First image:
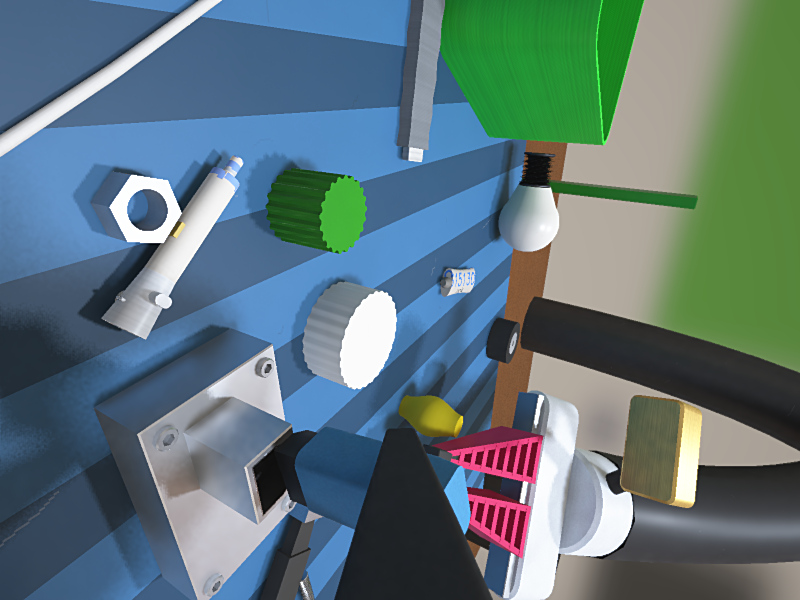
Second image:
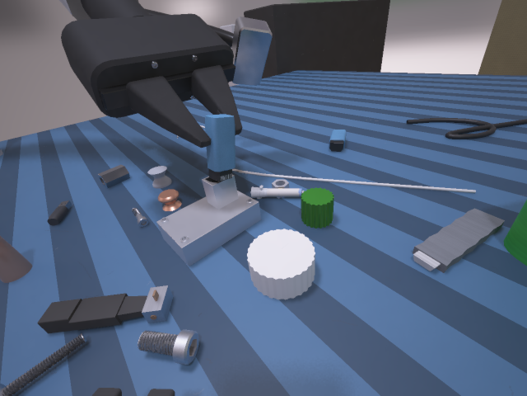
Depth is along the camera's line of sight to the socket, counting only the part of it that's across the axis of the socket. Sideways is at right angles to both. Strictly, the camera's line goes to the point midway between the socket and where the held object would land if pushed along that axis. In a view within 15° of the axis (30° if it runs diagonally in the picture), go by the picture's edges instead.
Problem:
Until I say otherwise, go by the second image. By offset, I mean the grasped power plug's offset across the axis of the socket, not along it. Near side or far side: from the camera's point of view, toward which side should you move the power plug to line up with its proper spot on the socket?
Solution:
Far side

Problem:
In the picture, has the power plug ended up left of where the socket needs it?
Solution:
No

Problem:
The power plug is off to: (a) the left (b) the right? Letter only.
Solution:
b

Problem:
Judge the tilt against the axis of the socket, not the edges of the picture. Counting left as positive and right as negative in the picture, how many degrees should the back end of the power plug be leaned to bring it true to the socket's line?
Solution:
10°

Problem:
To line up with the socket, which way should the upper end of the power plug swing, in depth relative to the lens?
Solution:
Toward the lens

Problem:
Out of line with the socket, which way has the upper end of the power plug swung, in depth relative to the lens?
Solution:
Away from the lens

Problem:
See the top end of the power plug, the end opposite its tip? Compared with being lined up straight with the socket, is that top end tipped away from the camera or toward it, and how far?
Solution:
Away from the camera, 5 degrees.
